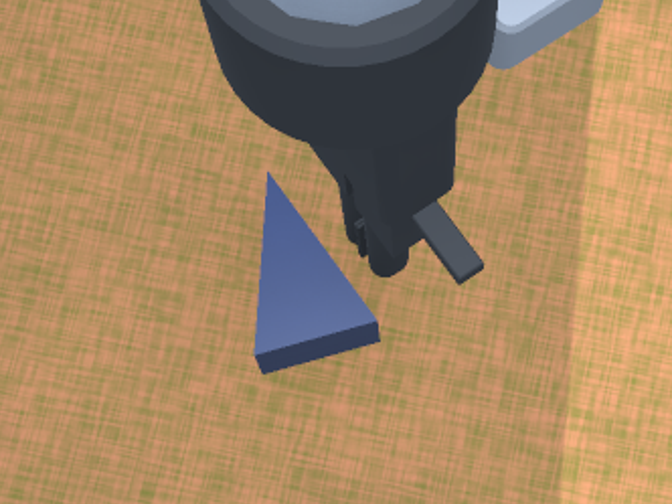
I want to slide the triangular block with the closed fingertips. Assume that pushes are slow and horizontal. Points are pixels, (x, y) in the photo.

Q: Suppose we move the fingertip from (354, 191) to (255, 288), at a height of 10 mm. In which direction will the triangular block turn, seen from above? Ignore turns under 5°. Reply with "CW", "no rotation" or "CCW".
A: CCW
